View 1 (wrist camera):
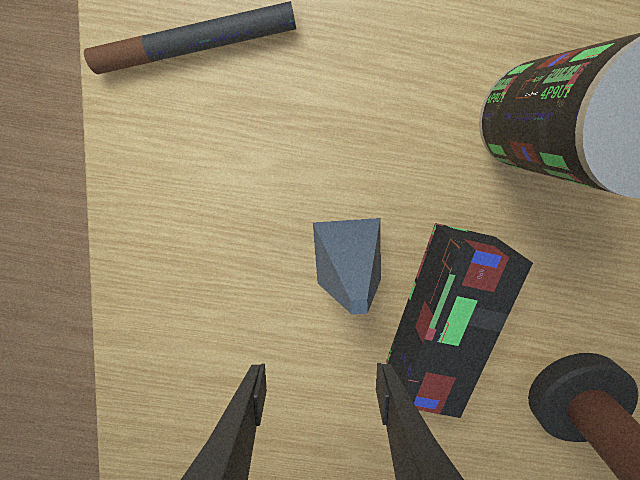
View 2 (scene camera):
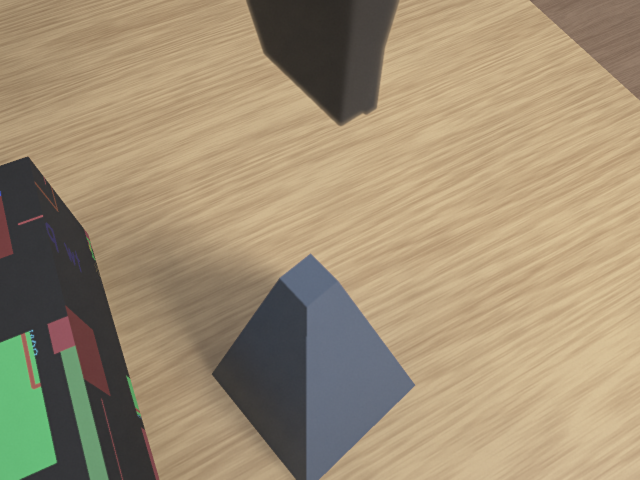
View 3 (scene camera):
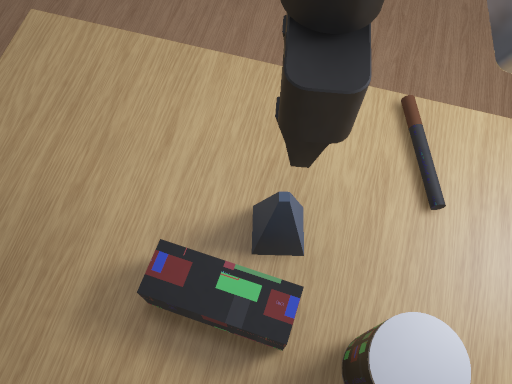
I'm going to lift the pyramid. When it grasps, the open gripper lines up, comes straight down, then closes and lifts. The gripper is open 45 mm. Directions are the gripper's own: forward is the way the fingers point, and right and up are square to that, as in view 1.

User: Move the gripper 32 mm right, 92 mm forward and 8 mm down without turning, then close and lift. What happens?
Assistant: It's held firmly, and lifts cleanly.

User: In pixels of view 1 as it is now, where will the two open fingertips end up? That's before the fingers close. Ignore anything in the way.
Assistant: (335, 289) and (404, 289)
